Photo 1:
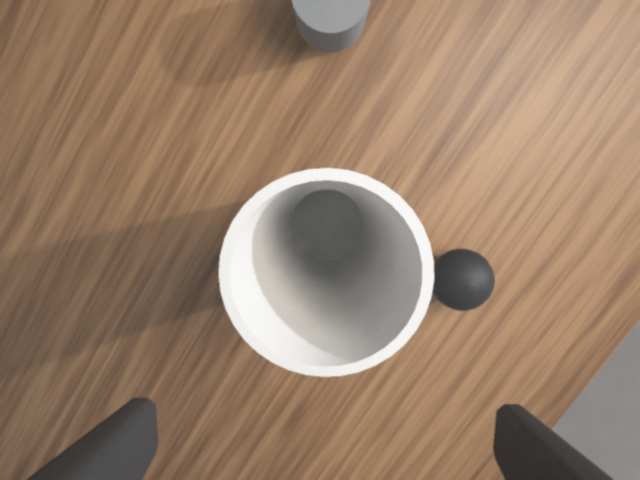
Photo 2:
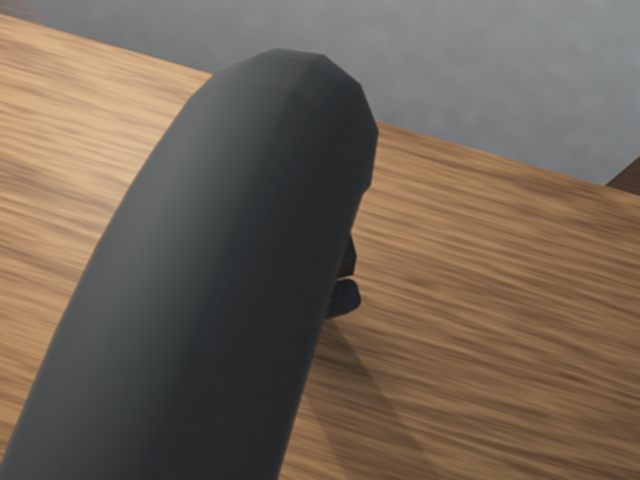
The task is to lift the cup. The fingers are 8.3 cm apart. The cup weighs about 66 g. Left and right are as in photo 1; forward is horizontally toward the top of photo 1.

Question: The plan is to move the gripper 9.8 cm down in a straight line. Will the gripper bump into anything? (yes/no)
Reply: no
